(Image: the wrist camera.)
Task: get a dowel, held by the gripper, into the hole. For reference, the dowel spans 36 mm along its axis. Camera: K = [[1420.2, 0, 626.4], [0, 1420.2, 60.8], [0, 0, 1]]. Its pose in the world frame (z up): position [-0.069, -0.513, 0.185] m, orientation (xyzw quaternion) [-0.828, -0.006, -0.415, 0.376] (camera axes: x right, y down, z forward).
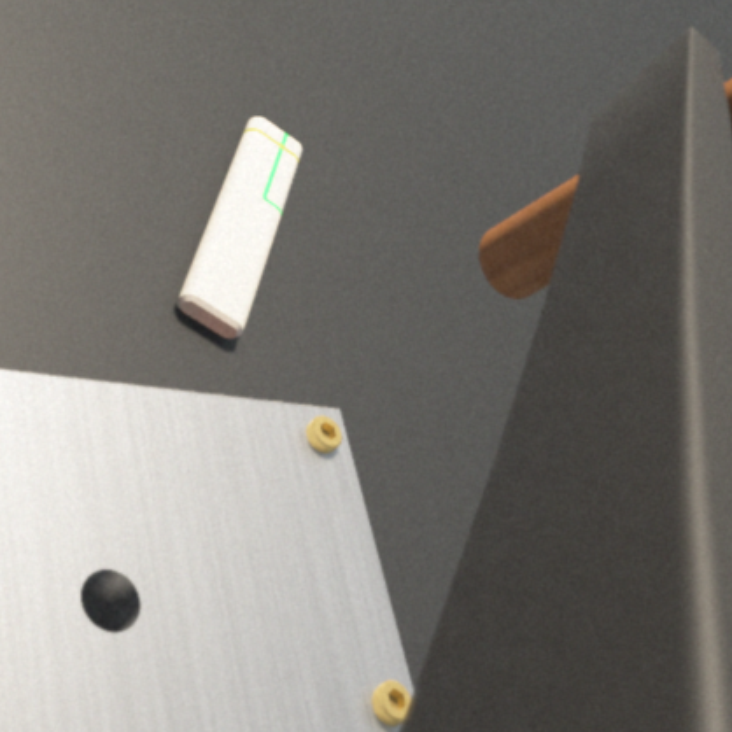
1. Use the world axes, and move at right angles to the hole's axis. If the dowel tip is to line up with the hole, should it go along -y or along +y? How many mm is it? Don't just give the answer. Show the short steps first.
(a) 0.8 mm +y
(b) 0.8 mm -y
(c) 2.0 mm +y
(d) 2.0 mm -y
Move down in the image ≈ -0.2 mm, along [0.63, -0.77, 0.00]
Move farther from the camera ≈ 1.1 mm, along [0.77, 0.63, 0.00]
y: -0.2 × -0.77 + 1.1 × 0.63 = 0.8 mm
=> a
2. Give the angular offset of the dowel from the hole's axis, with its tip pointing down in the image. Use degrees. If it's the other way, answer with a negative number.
-7
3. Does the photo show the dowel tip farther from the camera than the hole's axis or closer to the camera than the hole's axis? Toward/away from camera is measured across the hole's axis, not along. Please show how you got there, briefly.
Tip at [507, 264], hole at [111, 600]
Gap along the axis ≈ 68.8 mm
Pushed straight in, it lands at [105, 607]
Its miss has a component of 8.4 px closer to the camera
Scale that way ≈ 7.58 px/mm
Offset = 8.4 / 7.58 = 1.1 mm
=> Closer
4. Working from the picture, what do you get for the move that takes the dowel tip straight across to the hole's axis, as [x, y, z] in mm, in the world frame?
[0.7, 0.9, 0.0]
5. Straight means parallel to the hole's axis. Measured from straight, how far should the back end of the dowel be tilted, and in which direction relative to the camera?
17°, away from the camera
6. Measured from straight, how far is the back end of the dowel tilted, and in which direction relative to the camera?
17°, toward the camera
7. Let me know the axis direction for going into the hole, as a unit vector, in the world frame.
[0.00, 0.00, -1.00]
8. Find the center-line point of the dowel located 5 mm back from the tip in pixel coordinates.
[539, 245]
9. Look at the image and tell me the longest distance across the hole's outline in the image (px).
67
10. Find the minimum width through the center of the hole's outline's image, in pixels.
57
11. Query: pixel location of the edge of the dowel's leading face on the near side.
[487, 279]
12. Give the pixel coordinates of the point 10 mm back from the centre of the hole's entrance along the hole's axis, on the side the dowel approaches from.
[161, 557]
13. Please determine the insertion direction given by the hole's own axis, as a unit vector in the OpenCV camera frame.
[-0.69, 0.62, 0.37]
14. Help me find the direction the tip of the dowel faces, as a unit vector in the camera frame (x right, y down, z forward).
[-0.65, 0.44, 0.62]
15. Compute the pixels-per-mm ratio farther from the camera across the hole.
7.5
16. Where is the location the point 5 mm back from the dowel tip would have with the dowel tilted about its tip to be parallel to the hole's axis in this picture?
[542, 234]
